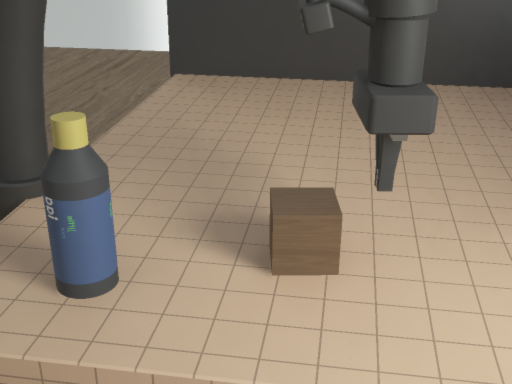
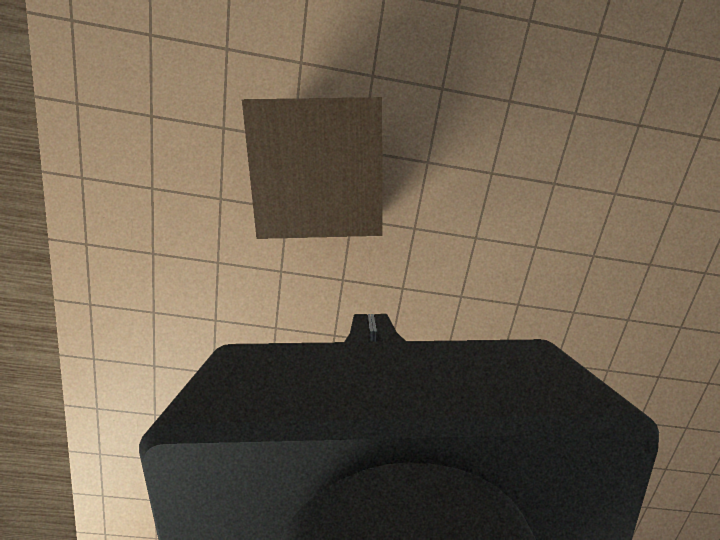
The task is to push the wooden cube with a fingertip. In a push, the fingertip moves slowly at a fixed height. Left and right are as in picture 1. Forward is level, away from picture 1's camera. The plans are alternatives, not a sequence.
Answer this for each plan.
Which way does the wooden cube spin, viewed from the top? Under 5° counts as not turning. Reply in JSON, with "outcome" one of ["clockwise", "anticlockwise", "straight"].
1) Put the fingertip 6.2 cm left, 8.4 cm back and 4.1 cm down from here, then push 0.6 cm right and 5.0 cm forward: {"outcome": "anticlockwise"}
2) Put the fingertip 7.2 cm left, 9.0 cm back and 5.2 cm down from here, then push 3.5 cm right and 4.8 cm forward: {"outcome": "anticlockwise"}
